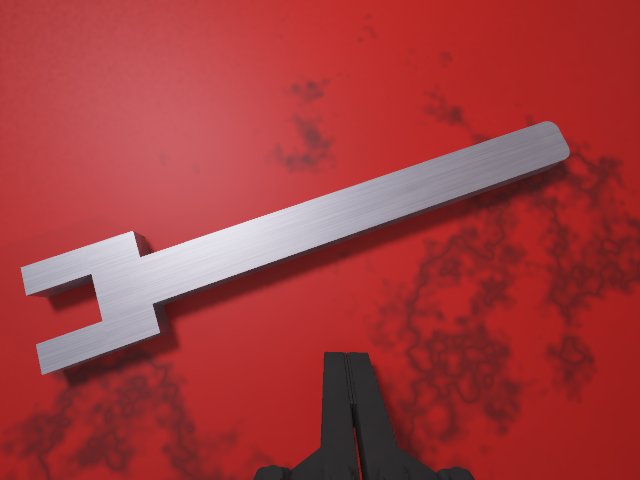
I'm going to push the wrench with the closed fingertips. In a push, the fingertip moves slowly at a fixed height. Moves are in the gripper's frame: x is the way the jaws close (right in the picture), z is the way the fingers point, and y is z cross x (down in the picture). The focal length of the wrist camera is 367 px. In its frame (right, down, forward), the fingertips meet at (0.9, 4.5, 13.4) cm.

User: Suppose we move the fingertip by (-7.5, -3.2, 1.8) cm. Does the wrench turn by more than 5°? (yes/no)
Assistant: yes

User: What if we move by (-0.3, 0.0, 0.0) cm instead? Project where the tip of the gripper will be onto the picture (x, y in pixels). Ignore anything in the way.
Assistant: (336, 362)
